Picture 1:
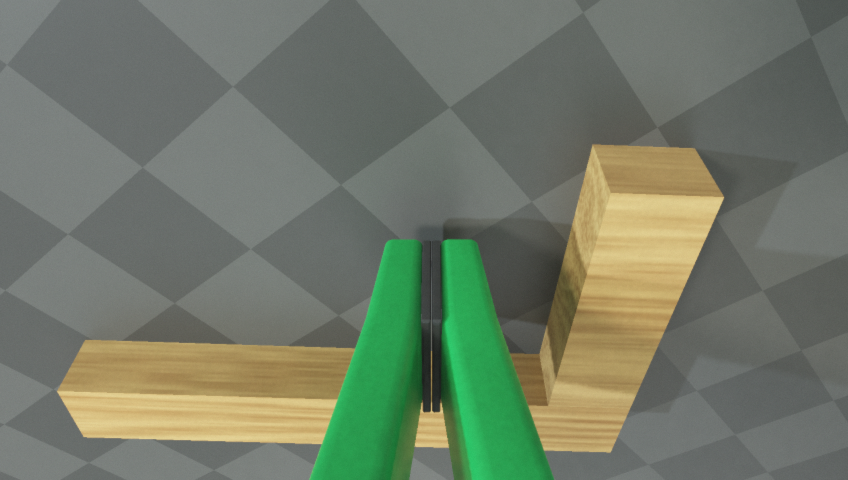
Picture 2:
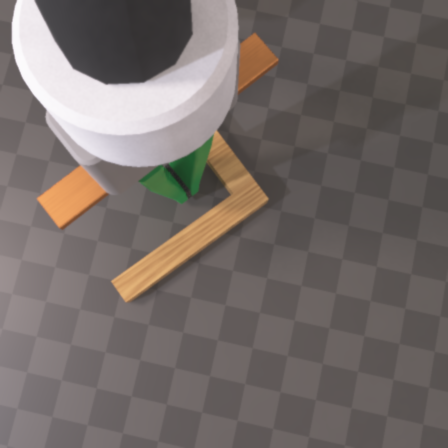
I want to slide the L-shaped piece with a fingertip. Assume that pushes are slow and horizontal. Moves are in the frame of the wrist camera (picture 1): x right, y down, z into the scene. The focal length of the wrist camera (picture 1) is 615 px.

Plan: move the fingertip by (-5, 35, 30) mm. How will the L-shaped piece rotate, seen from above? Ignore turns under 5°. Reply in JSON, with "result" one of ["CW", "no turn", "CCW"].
{"result": "no turn"}
